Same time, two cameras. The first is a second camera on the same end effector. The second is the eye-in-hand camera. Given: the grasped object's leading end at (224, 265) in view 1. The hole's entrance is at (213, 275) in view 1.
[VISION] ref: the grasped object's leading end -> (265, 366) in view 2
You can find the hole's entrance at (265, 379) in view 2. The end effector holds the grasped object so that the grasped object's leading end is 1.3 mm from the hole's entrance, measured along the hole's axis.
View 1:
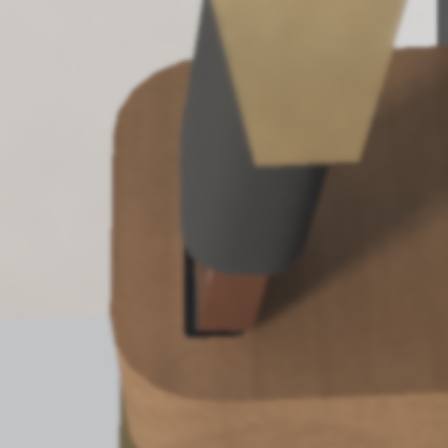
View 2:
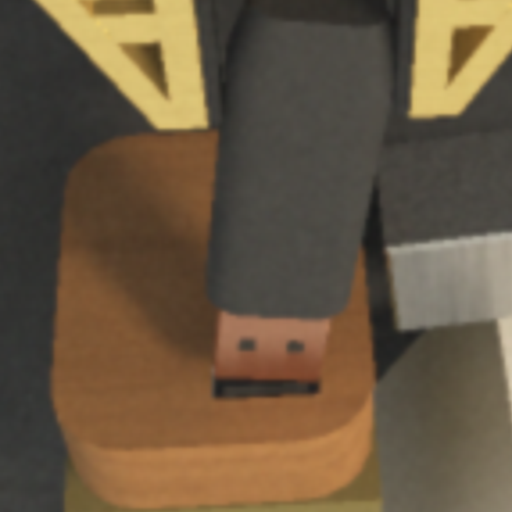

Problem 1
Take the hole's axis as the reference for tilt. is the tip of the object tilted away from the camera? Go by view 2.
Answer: no
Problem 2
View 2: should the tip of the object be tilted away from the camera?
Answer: yes
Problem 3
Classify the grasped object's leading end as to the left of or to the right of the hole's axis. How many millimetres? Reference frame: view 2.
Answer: 0.1 mm right
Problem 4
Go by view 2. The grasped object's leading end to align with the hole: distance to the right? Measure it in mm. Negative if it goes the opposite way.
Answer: -0.1
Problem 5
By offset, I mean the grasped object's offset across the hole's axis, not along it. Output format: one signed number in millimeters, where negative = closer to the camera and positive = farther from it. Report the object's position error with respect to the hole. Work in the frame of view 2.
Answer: 0.9
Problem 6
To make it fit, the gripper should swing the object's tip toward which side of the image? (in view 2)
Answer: Right
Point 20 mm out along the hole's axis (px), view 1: (197, 109)
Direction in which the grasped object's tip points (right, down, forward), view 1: [-0.14, 0.41, 0.90]
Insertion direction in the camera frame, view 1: [0.02, 0.54, 0.84]
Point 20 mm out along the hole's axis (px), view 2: (256, 271)
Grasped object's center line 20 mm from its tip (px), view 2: (285, 233)
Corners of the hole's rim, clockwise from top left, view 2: (211, 364), (318, 358), (321, 394), (212, 400)
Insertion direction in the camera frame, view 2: [0.02, 0.54, 0.84]
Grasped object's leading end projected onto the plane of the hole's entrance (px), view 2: (266, 372)
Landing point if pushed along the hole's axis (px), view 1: (224, 275)
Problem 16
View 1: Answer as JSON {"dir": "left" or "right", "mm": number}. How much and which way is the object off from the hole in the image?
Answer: {"dir": "right", "mm": 0.9}
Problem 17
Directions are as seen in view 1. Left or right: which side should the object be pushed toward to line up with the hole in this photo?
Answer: left
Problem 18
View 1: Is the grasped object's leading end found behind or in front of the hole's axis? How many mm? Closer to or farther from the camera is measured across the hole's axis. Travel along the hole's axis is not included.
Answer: 0.1 mm in front
